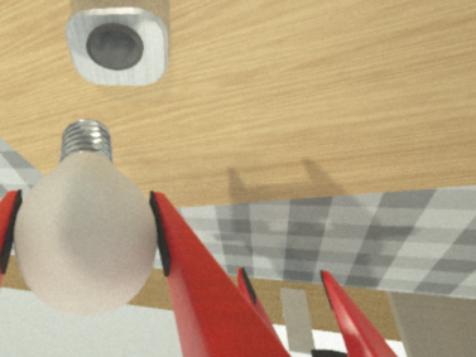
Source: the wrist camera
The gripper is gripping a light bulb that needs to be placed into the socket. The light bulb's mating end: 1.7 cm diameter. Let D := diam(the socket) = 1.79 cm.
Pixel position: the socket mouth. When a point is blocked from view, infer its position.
[114, 49]
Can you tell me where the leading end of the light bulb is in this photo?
[86, 137]
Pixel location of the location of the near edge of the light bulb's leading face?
[89, 119]
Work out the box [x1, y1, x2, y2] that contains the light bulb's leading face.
[63, 119, 109, 154]
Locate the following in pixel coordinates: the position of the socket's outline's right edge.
[137, 54]
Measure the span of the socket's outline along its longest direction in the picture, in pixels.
48
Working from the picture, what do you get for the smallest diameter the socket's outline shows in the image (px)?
36
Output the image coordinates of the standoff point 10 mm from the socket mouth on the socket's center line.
[110, 68]
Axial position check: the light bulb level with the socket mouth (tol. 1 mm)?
No
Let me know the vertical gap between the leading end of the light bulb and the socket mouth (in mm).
32.1
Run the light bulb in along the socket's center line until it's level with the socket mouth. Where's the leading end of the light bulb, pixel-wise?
[102, 71]
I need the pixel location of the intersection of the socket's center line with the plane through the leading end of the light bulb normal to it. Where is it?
[99, 116]
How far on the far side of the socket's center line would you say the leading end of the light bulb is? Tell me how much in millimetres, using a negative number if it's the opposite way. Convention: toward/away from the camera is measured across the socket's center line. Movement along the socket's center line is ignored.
12.7
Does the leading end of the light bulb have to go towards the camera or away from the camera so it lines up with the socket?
Towards
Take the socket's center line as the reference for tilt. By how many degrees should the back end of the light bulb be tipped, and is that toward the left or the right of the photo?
8°, toward the left.
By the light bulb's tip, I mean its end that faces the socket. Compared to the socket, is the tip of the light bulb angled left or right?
Left.
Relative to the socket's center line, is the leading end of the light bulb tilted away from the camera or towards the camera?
Away
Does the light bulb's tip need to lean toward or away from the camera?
It needs to lean toward the camera.
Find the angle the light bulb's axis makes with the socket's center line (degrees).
19
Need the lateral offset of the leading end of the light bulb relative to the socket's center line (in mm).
12.9
